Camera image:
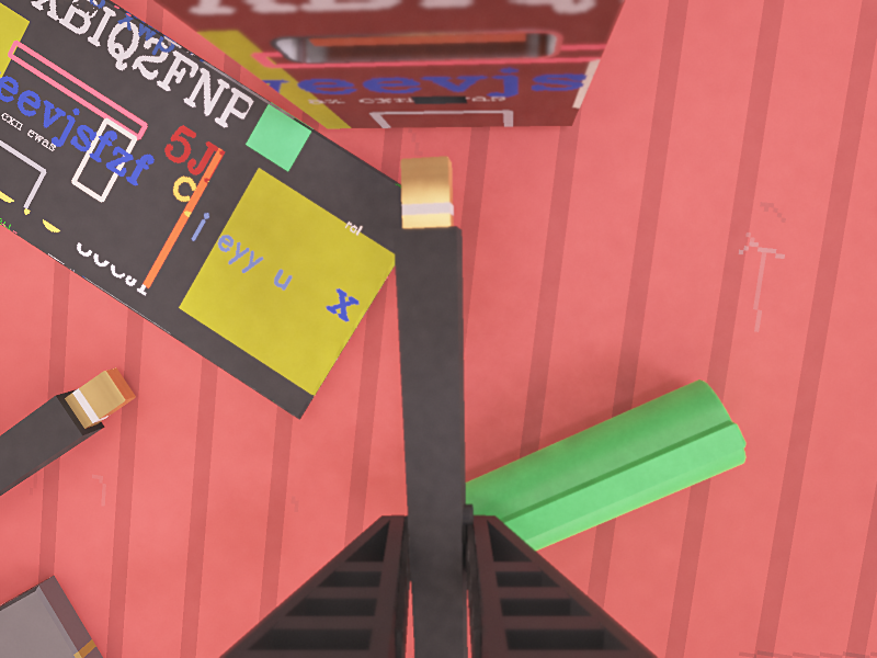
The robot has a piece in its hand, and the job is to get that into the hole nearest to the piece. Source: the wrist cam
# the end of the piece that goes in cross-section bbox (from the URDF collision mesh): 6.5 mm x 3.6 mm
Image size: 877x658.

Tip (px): [426, 159]
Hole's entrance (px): [439, 100]
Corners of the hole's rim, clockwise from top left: [410, 96], [465, 95], [467, 103], [415, 104]
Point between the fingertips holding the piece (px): [438, 536]
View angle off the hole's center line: 77 deg
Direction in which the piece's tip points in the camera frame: [-0.03, -1.00, -0.05]
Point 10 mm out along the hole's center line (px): [438, 174]
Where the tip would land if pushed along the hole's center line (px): [427, 98]
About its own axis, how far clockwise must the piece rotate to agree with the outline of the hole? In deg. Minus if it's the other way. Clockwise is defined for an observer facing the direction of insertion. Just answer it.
2
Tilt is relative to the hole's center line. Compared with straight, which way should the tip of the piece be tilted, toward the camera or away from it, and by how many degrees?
Toward the camera, 2°
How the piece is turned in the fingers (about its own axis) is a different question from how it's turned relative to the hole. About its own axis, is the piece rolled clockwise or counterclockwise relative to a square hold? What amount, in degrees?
8 deg counterclockwise
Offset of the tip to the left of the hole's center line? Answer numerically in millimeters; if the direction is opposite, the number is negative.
1.7
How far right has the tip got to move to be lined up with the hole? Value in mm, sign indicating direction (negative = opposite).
1.7
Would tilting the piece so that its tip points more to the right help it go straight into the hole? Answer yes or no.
yes
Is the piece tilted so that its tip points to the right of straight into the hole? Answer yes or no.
no
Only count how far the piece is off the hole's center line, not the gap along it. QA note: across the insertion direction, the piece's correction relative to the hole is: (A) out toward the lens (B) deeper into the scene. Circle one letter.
B
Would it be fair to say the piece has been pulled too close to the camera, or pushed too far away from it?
pulled
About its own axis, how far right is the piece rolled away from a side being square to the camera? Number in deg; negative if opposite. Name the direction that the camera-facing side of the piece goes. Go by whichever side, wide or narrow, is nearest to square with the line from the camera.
-9
